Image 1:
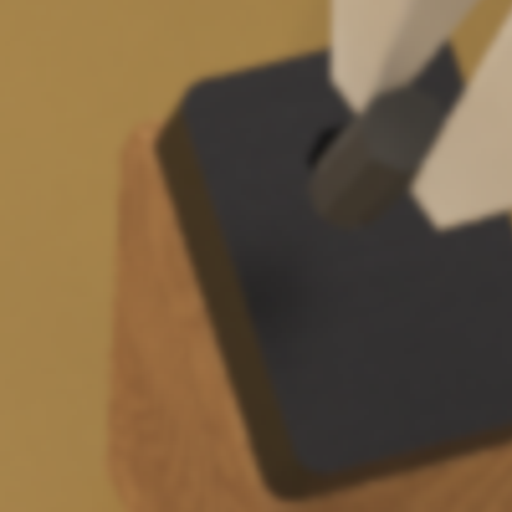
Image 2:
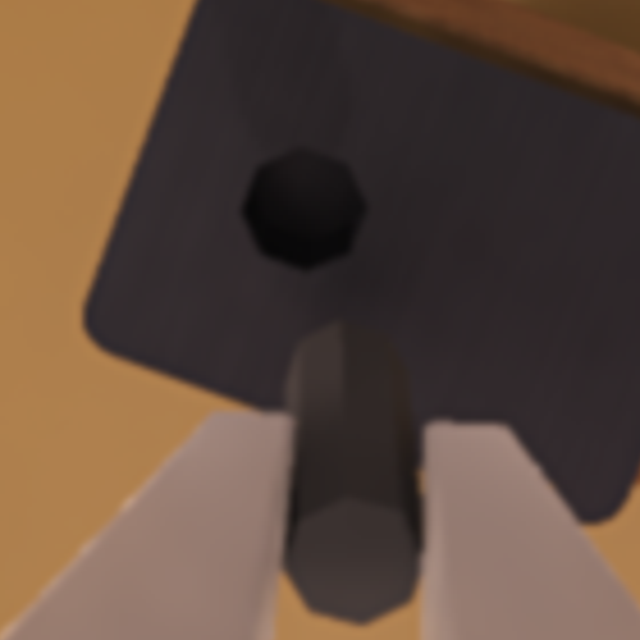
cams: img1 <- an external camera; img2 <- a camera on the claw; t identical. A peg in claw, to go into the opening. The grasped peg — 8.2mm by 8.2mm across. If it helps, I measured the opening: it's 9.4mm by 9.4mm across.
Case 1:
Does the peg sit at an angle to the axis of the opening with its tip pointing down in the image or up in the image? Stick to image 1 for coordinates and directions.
Up
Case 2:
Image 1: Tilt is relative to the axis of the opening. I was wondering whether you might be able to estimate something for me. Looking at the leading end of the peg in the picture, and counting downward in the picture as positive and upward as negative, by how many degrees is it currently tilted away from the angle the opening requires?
-6.4°
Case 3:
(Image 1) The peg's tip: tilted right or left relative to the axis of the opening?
Right
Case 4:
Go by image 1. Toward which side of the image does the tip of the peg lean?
Right
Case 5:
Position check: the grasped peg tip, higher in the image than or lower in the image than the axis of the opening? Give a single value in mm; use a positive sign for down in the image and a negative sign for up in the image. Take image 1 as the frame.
+8.6
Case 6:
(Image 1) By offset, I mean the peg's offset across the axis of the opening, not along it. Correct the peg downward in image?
No
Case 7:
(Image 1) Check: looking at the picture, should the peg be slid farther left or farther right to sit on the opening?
Farther right
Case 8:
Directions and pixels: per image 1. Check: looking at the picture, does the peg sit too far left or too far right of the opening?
Too far left
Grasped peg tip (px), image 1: (349, 189)
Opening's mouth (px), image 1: (351, 164)
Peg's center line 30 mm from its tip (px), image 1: (403, 129)
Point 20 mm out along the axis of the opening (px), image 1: (400, 106)
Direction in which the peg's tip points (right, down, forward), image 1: [-0.05, 0.14, 0.99]
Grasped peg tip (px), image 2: (347, 376)
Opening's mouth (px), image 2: (303, 209)
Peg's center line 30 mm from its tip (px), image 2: (355, 560)
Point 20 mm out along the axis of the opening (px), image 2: (292, 257)
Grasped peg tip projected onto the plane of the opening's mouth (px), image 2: (351, 325)
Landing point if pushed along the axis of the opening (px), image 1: (308, 236)
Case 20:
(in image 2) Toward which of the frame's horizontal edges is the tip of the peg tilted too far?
Toward the top edge
